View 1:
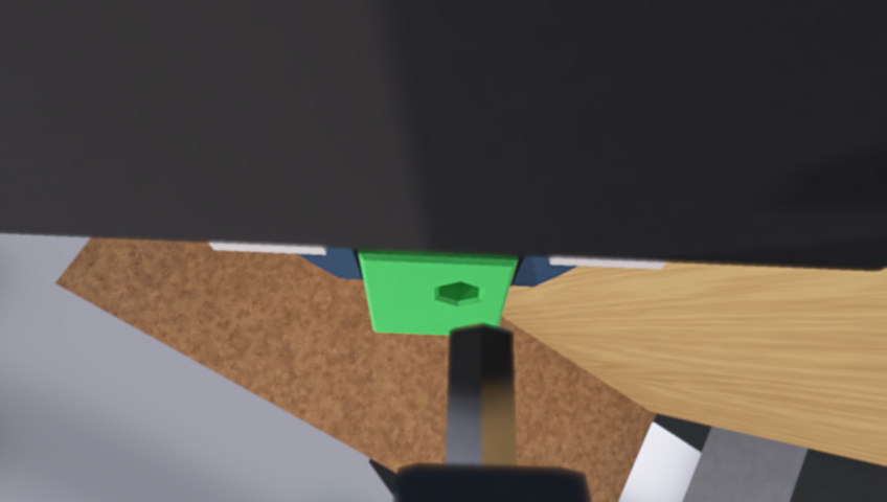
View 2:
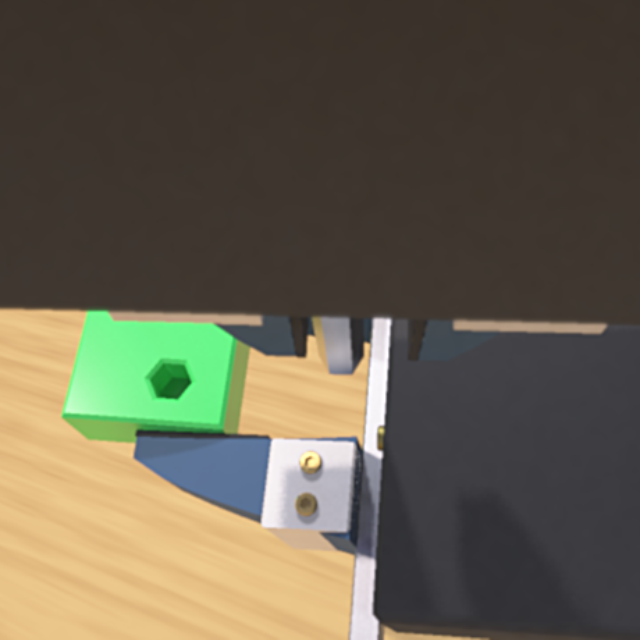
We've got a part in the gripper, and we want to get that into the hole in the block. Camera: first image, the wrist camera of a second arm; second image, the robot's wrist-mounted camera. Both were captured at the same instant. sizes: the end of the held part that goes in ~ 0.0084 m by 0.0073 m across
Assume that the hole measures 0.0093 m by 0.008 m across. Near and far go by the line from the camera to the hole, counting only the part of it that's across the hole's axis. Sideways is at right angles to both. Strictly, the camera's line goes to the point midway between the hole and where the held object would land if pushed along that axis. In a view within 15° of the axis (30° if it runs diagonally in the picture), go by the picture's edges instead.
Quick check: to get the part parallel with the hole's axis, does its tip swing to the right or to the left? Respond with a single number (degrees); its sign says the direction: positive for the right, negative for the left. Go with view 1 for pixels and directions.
0
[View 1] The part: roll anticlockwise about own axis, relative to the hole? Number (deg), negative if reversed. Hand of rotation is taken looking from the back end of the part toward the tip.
3
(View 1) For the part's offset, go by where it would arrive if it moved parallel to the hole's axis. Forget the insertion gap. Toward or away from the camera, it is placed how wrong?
Too much toward the camera
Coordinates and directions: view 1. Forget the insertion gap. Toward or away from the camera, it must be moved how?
Away from the camera
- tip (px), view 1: (480, 334)
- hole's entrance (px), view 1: (459, 294)
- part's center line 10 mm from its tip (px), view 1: (480, 420)
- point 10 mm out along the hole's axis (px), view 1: (458, 342)
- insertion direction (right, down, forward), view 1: [0.03, -0.86, 0.52]
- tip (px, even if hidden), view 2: (341, 356)
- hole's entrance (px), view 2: (170, 379)
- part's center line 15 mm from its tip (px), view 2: (338, 324)
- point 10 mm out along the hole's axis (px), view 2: (159, 363)
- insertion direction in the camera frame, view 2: [-0.02, 0.42, 0.91]
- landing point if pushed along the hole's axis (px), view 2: (342, 397)
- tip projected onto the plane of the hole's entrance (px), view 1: (480, 175)
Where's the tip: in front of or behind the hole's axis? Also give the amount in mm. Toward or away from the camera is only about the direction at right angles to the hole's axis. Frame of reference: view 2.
in front, 17 mm
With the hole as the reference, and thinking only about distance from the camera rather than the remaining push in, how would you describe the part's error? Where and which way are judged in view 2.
Closer to the camera than the target
